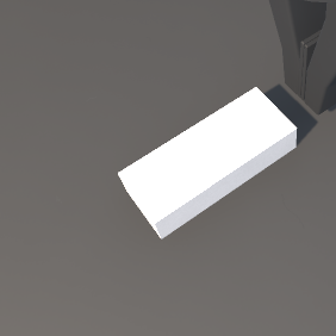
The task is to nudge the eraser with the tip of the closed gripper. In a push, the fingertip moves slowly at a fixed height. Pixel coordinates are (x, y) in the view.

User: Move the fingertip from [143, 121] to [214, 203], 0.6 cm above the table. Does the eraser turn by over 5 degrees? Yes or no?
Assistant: Yes
